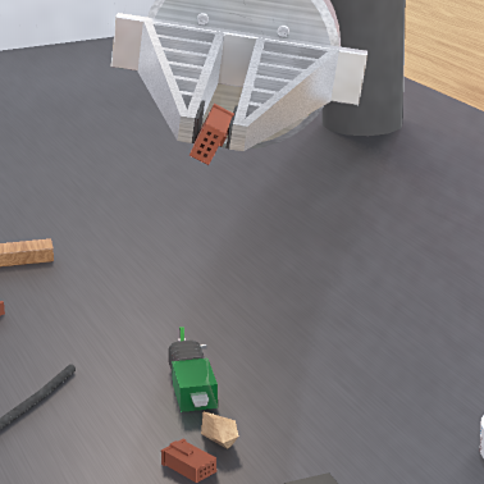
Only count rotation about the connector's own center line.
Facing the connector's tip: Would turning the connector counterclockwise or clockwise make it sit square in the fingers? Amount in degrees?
19.2 deg counterclockwise

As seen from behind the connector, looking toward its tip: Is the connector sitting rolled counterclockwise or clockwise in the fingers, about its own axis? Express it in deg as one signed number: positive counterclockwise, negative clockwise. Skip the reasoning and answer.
19.2

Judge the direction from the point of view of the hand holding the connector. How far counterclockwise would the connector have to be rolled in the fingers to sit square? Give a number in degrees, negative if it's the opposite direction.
-19.2

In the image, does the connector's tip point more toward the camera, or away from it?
Toward

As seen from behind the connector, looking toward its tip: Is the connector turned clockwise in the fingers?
No
